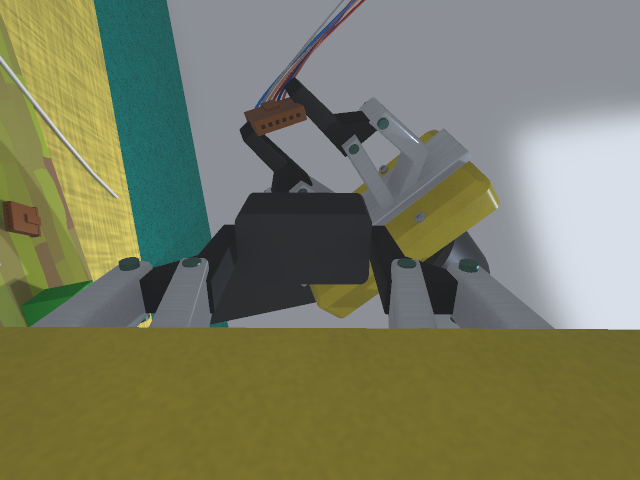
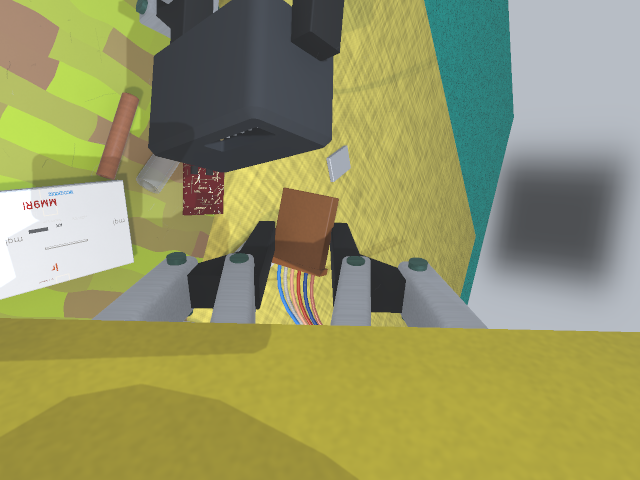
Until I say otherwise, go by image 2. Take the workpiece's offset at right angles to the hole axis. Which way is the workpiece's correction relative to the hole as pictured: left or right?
Left
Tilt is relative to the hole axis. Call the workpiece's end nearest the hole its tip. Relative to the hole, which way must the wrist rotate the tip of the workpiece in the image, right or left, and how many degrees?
Left, 9 degrees
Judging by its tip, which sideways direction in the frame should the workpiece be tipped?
Left
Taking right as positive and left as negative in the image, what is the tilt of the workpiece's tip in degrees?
9°
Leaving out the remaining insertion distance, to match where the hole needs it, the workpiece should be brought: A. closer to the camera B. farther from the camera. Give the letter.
A
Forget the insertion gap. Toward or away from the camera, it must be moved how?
Toward the camera
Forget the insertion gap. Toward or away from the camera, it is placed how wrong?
Too far away from the camera
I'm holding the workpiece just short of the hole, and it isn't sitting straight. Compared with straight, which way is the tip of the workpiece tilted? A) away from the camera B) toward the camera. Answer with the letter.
B
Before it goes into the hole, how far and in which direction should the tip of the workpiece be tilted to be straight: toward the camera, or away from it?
13° away from the camera
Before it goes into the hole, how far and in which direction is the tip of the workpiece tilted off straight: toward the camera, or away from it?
13° toward the camera
